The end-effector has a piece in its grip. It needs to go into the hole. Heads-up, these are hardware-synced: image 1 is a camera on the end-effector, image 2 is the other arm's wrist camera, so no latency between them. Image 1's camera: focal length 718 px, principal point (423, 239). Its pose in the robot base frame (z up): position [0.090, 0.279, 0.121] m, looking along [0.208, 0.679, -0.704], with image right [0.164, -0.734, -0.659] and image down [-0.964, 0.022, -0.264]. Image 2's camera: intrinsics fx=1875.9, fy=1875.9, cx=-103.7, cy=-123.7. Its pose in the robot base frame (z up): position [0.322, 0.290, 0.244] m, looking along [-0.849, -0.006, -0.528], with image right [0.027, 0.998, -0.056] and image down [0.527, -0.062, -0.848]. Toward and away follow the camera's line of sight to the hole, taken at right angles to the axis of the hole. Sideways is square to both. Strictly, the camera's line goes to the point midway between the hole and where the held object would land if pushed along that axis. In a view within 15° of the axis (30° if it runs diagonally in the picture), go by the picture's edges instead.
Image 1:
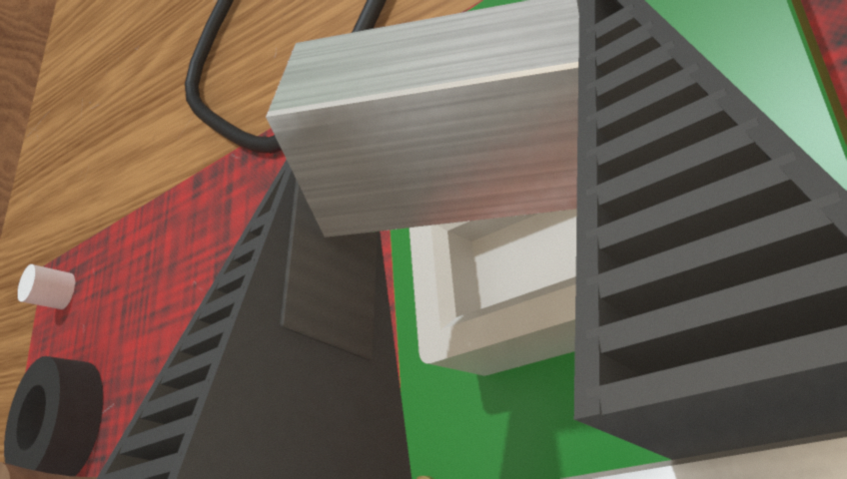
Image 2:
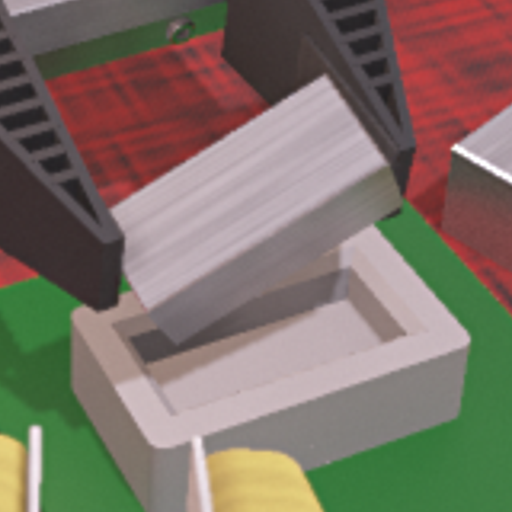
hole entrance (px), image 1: (541, 231)
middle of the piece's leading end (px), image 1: (471, 182)
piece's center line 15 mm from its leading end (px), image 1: (446, 88)
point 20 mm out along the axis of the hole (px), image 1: (460, 191)
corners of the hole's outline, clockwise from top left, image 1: (440, 227), (648, 135), (673, 236), (448, 315)
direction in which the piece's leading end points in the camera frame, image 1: [0.24, 0.69, 0.68]
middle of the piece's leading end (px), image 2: (262, 231)
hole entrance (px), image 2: (267, 326)
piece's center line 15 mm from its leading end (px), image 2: (243, 203)
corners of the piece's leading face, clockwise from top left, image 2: (124, 257), (345, 119), (404, 205), (177, 345)
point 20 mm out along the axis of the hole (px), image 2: (274, 228)
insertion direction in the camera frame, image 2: [0.06, 0.85, 0.53]
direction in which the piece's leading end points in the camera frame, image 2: [0.33, 0.43, 0.84]
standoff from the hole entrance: 20.4 mm
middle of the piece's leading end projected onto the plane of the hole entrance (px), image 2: (255, 332)
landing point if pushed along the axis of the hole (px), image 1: (553, 225)
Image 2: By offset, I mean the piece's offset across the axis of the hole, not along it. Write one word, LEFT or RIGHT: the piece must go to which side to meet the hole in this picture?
RIGHT
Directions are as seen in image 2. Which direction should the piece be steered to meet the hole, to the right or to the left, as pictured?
It should be steered to the right.
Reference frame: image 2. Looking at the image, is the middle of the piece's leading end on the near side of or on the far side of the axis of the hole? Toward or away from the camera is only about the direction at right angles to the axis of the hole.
near side
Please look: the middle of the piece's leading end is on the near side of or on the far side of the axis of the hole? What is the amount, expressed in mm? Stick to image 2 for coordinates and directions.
1.4 mm to the near side
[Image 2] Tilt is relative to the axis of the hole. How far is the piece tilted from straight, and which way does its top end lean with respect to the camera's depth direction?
33 degrees, top end toward the camera
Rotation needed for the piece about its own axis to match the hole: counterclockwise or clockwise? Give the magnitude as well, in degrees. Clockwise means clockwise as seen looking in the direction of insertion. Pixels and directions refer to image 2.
0°
